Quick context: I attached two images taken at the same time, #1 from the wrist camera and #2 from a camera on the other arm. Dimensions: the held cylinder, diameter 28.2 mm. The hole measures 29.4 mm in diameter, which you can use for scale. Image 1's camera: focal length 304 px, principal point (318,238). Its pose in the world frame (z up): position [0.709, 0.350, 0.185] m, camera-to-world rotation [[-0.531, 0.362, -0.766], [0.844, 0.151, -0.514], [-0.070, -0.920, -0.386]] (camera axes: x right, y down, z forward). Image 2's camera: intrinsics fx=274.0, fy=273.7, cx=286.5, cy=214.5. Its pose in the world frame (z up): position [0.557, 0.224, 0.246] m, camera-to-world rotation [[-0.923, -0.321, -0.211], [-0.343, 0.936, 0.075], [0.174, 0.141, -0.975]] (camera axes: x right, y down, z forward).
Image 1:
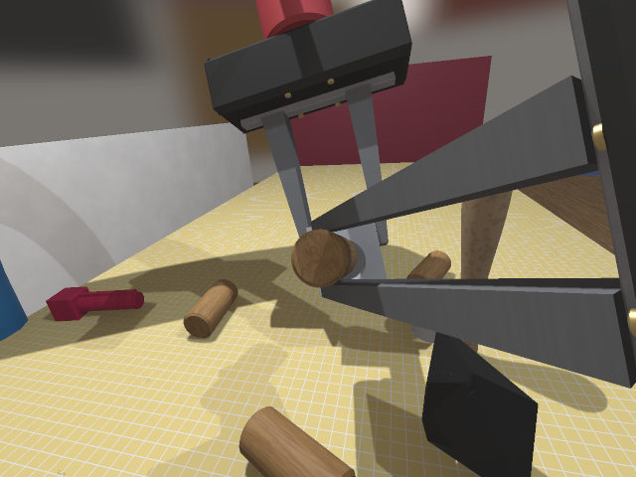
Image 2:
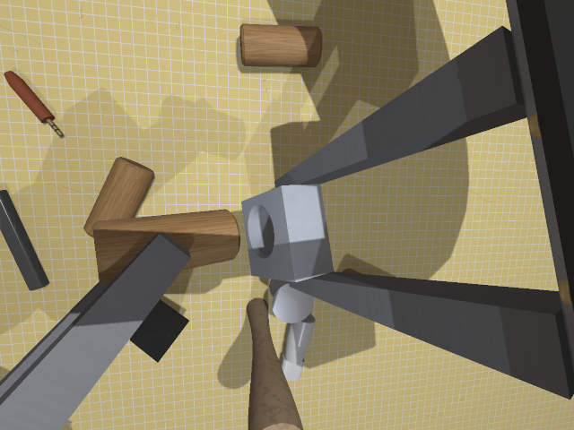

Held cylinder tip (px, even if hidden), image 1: (336,256)
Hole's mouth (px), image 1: (343,261)
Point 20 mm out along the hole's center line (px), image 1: (339,263)
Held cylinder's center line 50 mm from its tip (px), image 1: (322,257)
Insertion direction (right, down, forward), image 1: [0.20, 0.02, 0.98]
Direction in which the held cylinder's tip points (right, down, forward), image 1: [0.20, 0.04, 0.98]
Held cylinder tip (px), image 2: (230,234)
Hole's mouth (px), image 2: (260,231)
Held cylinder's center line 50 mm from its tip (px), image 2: (127,249)
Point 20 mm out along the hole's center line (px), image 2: (229,236)
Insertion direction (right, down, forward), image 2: [0.83, -0.10, 0.55]
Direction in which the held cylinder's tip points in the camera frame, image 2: [0.81, -0.10, 0.57]
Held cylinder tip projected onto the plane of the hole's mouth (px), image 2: (263,229)
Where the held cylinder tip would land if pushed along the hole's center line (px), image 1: (340,255)
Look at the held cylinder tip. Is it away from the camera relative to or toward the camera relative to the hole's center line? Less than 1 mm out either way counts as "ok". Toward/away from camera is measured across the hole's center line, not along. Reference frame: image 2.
Toward
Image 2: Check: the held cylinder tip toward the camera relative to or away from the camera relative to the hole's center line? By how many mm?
Toward, 5 mm
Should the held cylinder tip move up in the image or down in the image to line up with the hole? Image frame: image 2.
Down
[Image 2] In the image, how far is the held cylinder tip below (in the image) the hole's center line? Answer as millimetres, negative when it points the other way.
-1
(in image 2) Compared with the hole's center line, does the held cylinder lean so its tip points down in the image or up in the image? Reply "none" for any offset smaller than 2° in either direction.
none
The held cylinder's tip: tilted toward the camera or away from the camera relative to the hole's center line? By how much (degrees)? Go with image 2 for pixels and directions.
Away, 1°
